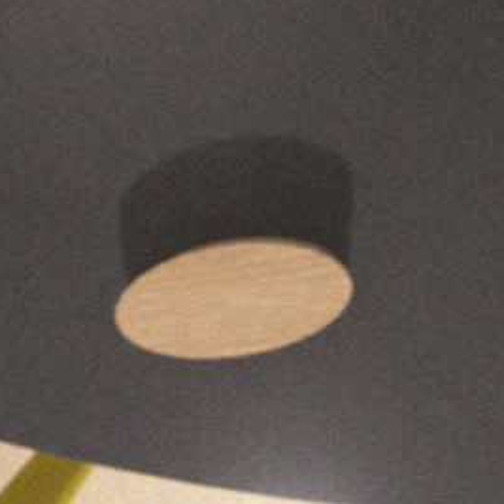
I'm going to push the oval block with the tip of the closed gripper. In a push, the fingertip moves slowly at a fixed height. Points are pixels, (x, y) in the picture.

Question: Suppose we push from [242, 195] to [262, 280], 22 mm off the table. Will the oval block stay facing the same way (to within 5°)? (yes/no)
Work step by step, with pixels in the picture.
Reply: In the picture, it goes mostly down.
The center of mass is at [232, 296].
The push's line passes right of the center of mass.
Pushing down, right of the center of mass, turns it clockwise.
Answer: no
